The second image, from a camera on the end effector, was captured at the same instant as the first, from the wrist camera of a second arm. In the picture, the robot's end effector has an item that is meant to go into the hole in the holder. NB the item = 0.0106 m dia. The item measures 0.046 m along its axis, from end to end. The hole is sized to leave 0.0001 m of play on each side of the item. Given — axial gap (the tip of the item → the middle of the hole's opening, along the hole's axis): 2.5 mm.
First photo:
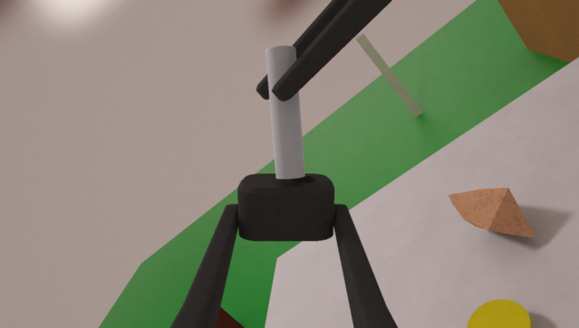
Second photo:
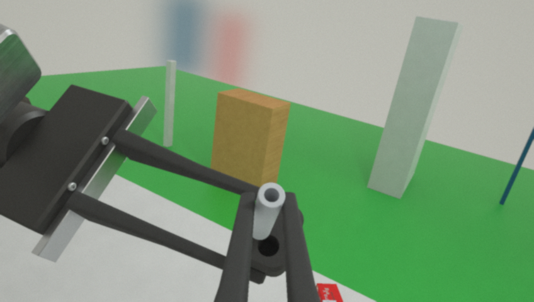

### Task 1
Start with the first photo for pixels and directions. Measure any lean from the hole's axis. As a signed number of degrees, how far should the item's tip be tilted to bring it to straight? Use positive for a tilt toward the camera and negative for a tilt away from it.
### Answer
-6°

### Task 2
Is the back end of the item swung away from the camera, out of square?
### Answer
Yes

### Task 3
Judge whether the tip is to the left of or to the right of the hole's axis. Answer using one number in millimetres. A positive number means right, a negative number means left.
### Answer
-5.1

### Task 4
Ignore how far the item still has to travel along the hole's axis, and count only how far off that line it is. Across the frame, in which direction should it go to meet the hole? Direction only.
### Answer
right

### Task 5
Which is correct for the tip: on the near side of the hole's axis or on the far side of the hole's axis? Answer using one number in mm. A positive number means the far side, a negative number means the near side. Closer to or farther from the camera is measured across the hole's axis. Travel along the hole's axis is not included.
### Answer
-7.0
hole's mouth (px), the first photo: (304, 179)
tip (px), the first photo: (290, 177)
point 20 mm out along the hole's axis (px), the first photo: (304, 127)
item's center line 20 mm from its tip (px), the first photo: (286, 121)
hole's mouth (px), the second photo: (268, 245)
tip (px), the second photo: (259, 229)
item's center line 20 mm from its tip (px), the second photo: (264, 216)
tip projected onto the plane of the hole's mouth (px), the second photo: (259, 230)
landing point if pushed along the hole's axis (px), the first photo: (290, 183)

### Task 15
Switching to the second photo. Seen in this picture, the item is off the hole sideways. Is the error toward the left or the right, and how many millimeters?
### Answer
Toward the left, 4.3 mm

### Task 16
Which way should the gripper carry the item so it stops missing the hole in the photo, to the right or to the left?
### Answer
It should carry it to the right.
